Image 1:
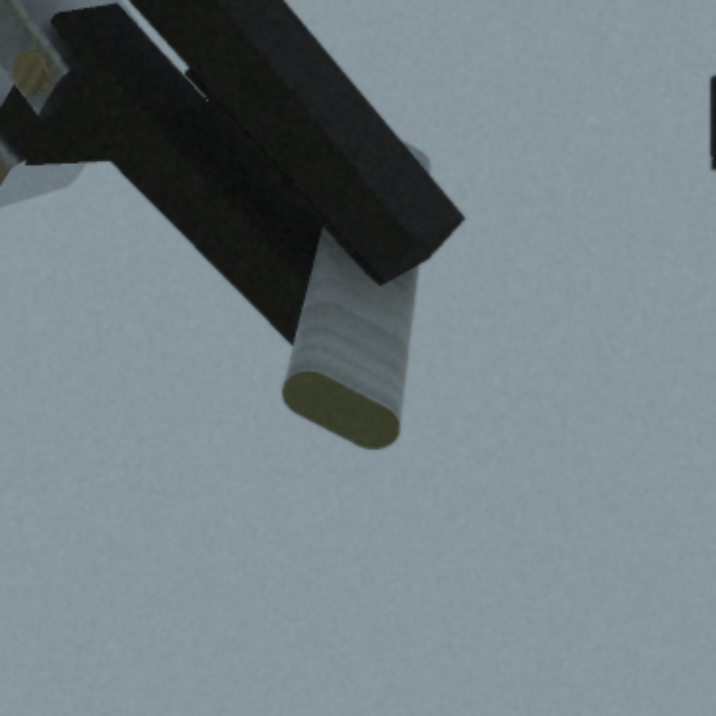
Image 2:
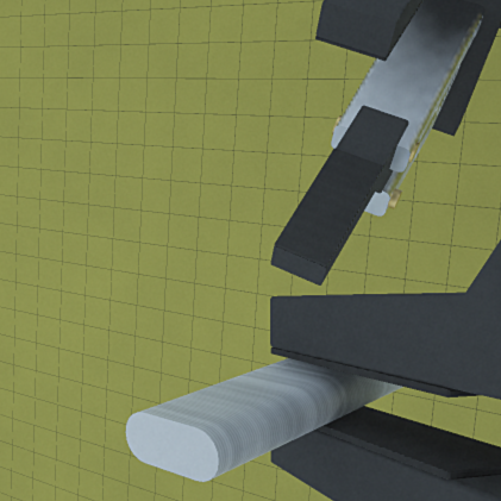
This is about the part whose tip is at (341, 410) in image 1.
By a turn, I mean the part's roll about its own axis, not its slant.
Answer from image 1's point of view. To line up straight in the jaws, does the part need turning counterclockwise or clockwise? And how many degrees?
4 degrees clockwise
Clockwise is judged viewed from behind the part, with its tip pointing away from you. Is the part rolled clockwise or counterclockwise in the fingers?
clockwise
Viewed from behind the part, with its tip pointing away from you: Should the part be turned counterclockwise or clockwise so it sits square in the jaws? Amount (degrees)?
4 degrees counterclockwise
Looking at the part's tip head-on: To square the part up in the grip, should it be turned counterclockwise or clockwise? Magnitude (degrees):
4 degrees clockwise
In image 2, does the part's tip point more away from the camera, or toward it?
away
